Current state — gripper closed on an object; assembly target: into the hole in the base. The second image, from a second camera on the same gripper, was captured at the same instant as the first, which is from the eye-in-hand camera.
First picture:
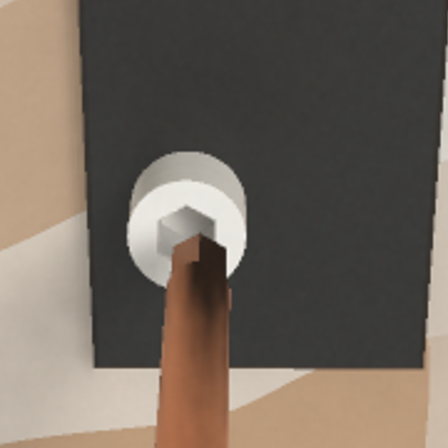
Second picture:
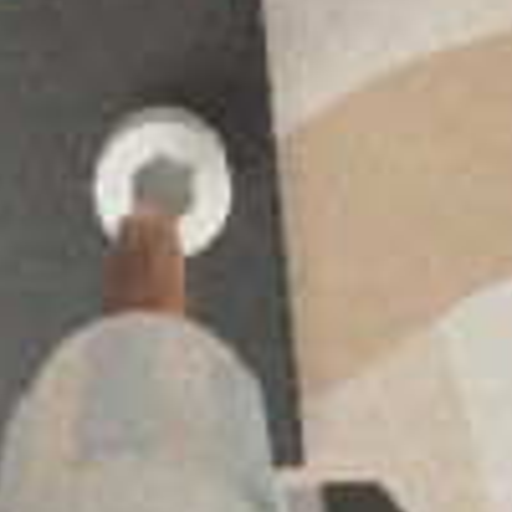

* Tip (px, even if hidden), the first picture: (199, 259)
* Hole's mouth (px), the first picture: (186, 237)
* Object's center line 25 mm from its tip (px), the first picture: (195, 341)
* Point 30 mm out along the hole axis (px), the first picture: (181, 329)
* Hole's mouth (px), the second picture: (162, 190)
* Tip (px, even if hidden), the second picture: (147, 234)
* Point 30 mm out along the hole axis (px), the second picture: (163, 248)
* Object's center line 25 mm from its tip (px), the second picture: (146, 289)
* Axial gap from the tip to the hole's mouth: 1.30 cm
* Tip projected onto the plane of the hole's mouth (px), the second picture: (148, 210)
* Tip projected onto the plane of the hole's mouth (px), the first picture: (200, 222)
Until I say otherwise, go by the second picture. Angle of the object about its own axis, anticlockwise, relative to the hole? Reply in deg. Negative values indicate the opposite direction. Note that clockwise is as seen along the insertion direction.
-2
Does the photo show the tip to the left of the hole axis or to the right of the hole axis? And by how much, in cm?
0.19 cm left
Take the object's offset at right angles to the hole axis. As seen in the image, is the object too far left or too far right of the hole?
Too far left
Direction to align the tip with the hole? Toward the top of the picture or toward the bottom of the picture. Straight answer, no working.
Up
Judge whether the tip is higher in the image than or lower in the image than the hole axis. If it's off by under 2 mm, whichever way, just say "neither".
Lower
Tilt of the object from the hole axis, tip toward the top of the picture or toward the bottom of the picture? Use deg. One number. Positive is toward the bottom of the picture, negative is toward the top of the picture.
0
